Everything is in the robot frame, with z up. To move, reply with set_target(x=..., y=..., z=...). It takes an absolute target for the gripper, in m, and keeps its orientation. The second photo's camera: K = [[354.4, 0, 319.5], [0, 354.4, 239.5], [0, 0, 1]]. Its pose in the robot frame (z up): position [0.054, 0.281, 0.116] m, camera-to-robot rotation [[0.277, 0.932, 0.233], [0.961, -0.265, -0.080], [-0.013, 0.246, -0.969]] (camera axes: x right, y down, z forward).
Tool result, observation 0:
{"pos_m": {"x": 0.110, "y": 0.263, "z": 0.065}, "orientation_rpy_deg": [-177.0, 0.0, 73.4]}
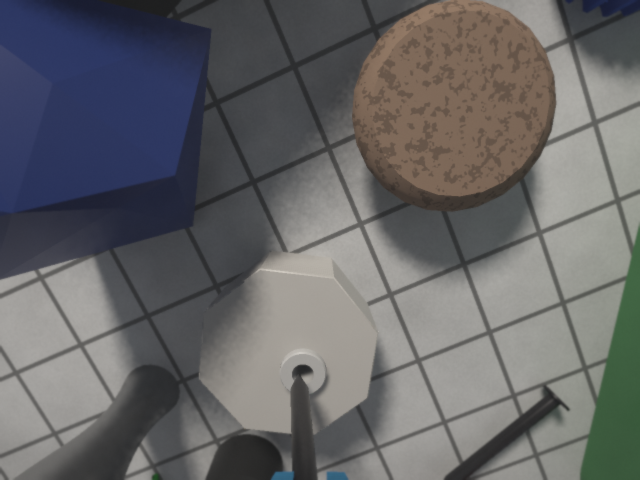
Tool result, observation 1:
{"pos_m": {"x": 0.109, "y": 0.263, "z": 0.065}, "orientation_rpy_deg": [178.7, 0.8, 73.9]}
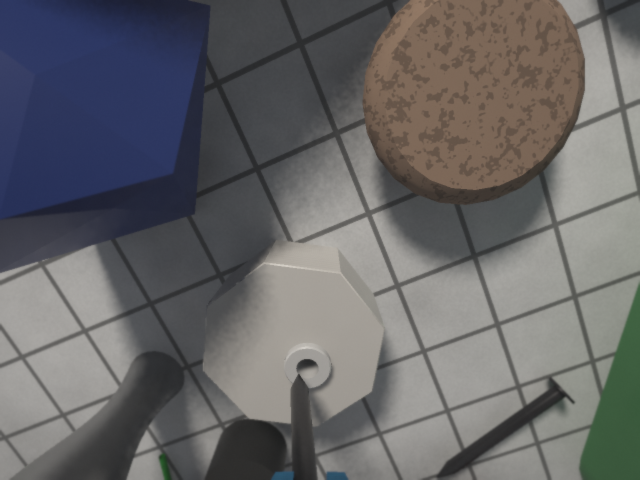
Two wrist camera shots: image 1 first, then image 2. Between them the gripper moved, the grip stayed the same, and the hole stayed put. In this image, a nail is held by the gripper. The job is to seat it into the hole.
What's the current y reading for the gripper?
0.263
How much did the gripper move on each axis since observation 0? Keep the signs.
{"x": -0.001, "y": 0.000, "z": 0.000}
